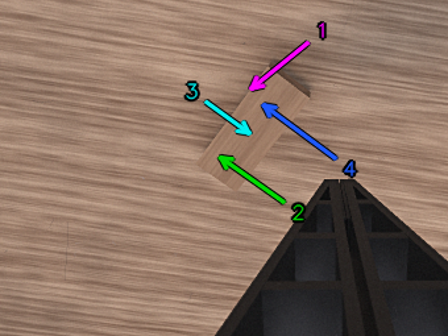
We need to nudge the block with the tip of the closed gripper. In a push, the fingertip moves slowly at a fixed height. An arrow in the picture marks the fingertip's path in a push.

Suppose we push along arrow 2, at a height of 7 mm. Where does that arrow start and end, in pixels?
From (283, 201) to (220, 157)

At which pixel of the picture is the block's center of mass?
(253, 127)

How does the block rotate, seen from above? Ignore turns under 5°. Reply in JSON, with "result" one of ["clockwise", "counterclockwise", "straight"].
{"result": "clockwise"}
